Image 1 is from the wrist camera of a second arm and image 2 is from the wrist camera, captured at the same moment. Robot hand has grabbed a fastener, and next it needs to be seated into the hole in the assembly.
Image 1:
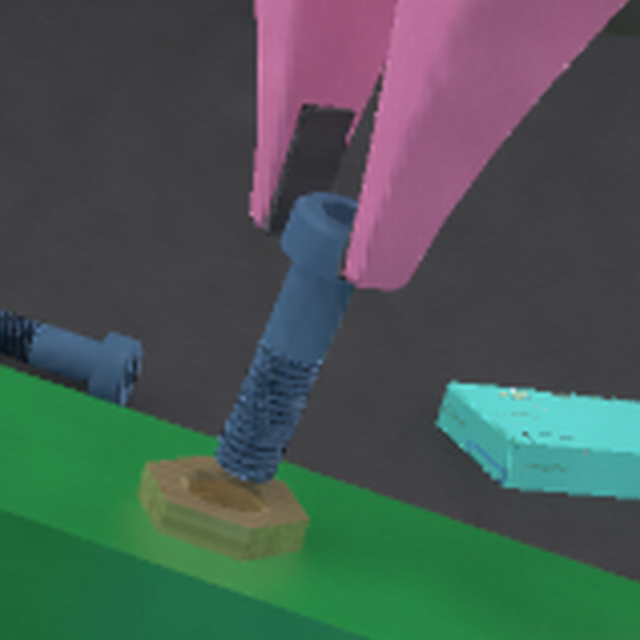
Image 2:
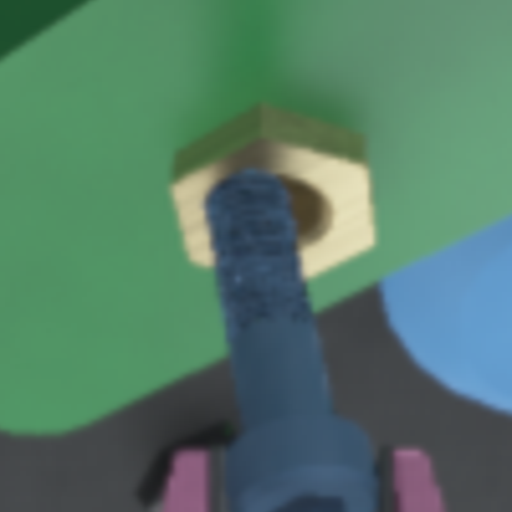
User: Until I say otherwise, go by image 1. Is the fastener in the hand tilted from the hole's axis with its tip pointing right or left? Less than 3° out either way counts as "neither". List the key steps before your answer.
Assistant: Tip at [243, 466]
30 mm back along its center line: [333, 252]
If it were straight, that would be at [310, 235]
The difference has a component of 26.4 px right
At about 8.66 px/mm, that's 26.4 / 8.66 = 3.0 mm
Its rear end leans asin(3.0 / 30) = 6° that way, so its tip points left
=> left
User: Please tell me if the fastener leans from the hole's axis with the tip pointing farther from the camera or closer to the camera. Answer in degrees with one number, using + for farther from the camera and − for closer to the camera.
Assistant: 6
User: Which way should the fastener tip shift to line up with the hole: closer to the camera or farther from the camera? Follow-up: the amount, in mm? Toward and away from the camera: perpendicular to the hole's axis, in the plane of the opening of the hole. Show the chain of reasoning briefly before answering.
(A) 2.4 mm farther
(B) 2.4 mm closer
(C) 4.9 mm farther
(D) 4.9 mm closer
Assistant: Image 1: tip at [243, 466], hole at [227, 491]
Image 2: tip at [244, 198], hole at [275, 216]
Let g be the gap along the axis, d the offset away from image 1's camera, and s the offset to the right in image 1
s ≈ 1.1 mm
In image 1 it looks 3.4 mm out along the axis: 0.93 g + 0.36 d = 3.4
In image 2 it looks -1.6 mm out along the axis: 0.74 g - 0.48 d - 0.48 s = -1.6
Solving: g = 1.7 mm, d = 4.9 mm
=> D
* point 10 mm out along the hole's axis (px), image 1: [249, 414]
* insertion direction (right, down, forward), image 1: [-0.25, 0.91, 0.34]
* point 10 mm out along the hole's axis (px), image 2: [275, 298]
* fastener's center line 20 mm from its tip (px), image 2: [278, 370]
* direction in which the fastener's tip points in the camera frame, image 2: [-0.15, -0.83, 0.53]
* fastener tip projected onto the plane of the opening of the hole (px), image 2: [244, 184]
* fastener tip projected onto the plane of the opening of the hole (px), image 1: [240, 479]
